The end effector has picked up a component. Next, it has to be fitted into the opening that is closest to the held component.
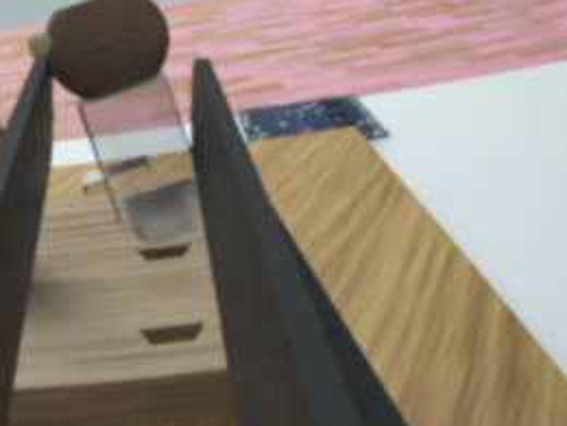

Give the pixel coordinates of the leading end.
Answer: [171, 233]

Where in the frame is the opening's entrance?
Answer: [172, 334]

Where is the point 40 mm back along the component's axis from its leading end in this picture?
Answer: [102, 33]

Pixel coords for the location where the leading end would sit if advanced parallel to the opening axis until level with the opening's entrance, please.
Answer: [184, 344]

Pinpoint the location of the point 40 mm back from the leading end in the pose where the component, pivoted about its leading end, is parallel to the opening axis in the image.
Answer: [146, 27]

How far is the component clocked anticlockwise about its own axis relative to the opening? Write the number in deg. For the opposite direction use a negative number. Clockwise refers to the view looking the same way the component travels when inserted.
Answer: 0

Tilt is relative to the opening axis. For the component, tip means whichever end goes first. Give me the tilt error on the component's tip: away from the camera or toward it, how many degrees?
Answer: Toward the camera, 7°

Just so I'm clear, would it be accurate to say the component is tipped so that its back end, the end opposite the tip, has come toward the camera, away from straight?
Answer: No

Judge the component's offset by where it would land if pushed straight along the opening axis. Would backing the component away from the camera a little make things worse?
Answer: No

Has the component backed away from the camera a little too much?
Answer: No

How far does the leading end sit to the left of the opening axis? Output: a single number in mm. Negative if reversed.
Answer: -2.3

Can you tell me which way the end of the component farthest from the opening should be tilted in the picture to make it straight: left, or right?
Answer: Right

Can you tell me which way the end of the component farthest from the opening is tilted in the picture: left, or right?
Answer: Left

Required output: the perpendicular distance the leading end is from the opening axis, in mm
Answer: 4.9 mm
